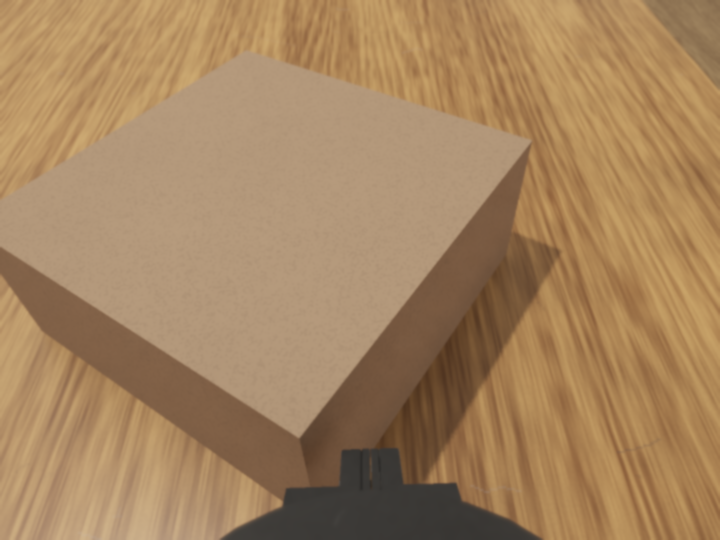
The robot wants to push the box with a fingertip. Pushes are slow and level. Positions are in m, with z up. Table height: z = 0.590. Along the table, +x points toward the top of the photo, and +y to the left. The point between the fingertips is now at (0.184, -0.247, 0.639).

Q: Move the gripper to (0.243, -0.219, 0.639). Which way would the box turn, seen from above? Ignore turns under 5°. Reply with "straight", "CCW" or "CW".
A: CW

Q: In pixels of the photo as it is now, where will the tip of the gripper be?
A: (283, 298)
